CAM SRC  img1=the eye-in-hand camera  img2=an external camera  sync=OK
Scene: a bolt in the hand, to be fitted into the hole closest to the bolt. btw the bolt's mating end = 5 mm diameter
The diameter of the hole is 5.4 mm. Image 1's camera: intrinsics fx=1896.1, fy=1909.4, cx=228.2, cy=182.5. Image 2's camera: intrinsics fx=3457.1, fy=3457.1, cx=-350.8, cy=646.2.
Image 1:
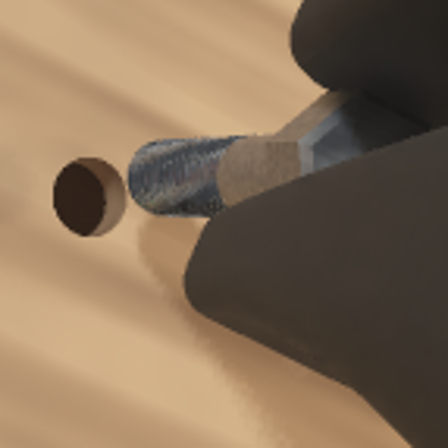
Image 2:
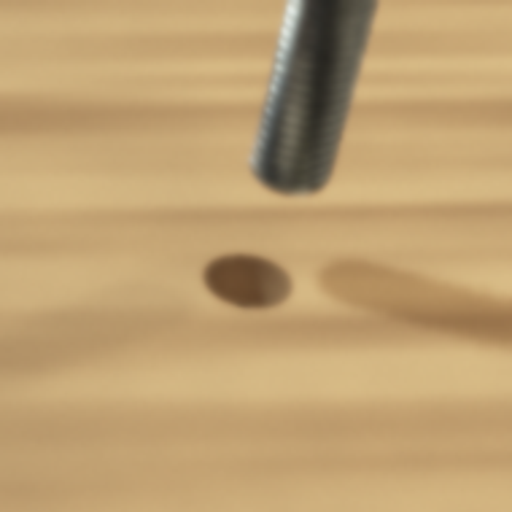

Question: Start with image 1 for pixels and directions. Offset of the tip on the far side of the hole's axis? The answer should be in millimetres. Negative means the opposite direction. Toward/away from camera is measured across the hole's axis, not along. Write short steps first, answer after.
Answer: Image 1: tip at x=160, y=178, hole at x=90, y=197
Image 2: tip at x=289, y=171, hole at x=247, y=281
Let g be the gap along the axis, d the offset away from image 1's camera, and s the offset downward in image 1
s ≈ -0.3 mm
In image 1 it looks 4.7 mm out along the axis: 0.38 g + 0.92 d = 4.7
In image 2 it looks 6.7 mm out along the axis: 0.81 g + 0.48 d - 0.33 s = 6.7
Solving: g = 6.8 mm, d = 2.3 mm
Answer: 2.3

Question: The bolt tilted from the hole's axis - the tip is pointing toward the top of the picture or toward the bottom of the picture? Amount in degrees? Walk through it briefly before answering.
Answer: Tip at x=160, y=178
10 mm back along its center line: x=222, y=177
If it were straight, that would be at x=227, y=163
The difference has a component of 12.5 px toward the bottom of the picture
At about 16.69 px/mm, that's 12.5 / 16.69 = 0.7 mm
Its tail end leans asin(0.7 / 10) = 4° that way, so its tip points toward the top of the picture
Answer: 4° up

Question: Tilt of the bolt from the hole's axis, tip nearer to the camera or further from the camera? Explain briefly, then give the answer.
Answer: Tip at x=160, y=178
10 mm back along its center line: x=222, y=177
If it were straight, that would be at x=227, y=163
The difference has a component of 8.1 px nearer to the camera
At about 14.84 px/mm, that's 8.1 / 14.84 = 0.5 mm
Its tail end leans asin(0.5 / 10) = 3° that way, so its tip points further from the camera
Answer: further
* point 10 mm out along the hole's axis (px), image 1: x=149, y=184
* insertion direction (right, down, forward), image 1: [-0.44, 0.08, 0.89]
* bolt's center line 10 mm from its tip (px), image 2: x=324, y=36
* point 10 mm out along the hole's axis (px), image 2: x=276, y=142
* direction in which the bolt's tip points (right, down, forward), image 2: [-0.06, 0.66, 0.75]
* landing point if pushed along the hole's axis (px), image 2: x=269, y=264
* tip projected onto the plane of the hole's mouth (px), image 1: x=120, y=186

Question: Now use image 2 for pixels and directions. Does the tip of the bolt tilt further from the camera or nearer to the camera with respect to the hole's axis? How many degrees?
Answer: 5° further
